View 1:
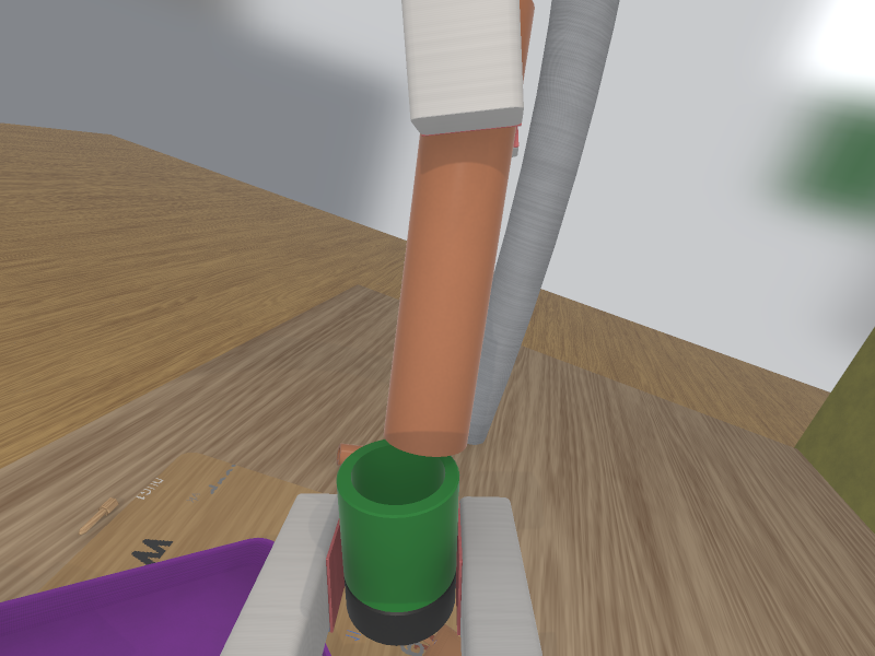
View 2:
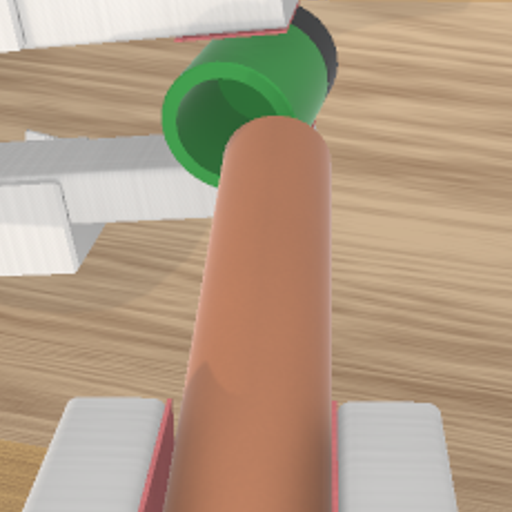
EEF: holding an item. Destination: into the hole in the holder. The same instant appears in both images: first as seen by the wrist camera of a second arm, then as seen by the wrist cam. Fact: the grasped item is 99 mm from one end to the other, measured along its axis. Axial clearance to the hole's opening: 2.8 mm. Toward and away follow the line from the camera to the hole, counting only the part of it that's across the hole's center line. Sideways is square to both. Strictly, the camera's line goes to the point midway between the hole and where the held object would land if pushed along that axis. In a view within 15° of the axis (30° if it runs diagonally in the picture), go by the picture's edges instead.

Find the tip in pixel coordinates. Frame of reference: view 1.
(425, 437)
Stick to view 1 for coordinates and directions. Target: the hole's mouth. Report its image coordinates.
(398, 472)
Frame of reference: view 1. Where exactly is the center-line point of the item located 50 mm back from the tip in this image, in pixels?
(453, 235)
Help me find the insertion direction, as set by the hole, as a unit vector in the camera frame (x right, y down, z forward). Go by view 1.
[-0.01, 0.93, 0.37]
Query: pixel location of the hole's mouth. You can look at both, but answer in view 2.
(228, 129)
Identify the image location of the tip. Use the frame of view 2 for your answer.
(277, 161)
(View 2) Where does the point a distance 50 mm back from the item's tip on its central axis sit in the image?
(262, 343)
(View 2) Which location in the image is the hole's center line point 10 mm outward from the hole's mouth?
(212, 151)
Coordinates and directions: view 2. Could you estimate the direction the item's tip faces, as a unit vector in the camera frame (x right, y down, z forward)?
[0.04, -0.49, 0.87]
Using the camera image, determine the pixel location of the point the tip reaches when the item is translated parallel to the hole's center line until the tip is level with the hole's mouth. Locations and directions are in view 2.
(280, 155)
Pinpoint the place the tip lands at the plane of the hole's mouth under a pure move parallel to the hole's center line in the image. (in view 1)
(425, 446)
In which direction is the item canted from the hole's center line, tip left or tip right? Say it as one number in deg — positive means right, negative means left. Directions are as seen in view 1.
-8
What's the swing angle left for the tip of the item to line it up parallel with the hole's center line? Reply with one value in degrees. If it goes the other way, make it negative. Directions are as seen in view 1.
-8
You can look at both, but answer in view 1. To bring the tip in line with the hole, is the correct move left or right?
Left
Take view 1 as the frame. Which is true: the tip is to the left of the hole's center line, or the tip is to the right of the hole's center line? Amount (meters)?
Right, 0.007 m
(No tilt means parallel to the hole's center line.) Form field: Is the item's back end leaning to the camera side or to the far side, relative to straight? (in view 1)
The back end leans 11° to the far side.
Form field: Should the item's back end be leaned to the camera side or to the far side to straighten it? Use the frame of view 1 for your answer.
The back end should be leaned 11° to the camera side.
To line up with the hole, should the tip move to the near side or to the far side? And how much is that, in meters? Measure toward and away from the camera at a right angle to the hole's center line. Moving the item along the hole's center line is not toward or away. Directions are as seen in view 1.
Near side, 0.010 m
